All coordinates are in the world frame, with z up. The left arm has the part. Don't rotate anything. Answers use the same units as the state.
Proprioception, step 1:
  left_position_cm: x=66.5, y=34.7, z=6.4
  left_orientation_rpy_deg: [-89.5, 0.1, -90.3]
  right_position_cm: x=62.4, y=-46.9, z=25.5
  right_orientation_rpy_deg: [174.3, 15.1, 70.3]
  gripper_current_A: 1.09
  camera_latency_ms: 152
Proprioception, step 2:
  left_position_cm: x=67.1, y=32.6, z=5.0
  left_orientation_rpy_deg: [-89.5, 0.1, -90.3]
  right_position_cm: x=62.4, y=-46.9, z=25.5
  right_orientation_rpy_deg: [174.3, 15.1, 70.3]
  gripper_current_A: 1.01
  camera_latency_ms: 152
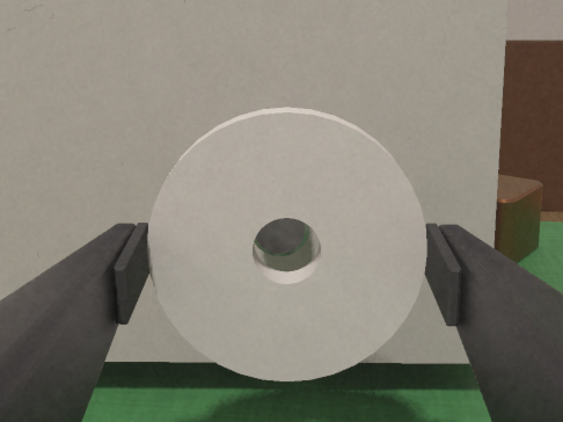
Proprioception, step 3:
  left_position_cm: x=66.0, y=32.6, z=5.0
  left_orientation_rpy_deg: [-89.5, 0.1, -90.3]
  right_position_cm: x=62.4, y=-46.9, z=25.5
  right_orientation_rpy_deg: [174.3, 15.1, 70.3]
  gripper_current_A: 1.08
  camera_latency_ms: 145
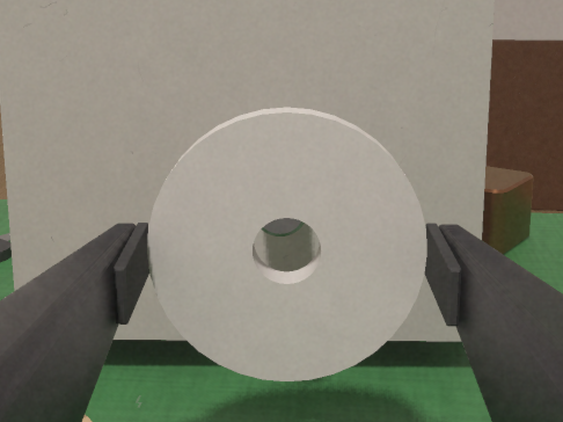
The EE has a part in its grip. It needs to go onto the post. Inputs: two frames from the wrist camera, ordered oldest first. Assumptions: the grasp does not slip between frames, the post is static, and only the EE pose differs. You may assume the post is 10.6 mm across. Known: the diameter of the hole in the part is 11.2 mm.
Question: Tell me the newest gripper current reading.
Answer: 1.08 A
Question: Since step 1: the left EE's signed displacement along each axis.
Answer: x=-0.5, y=-2.1, z=-1.4
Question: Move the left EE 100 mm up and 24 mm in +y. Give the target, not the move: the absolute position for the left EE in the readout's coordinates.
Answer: x=66.0, y=35.0, z=15.0
